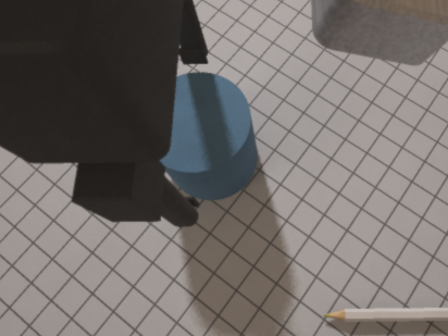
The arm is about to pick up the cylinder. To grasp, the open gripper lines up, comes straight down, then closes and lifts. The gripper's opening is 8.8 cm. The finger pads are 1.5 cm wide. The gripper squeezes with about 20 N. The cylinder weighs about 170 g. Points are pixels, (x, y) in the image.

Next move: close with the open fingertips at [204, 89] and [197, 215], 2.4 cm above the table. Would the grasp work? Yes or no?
Yes
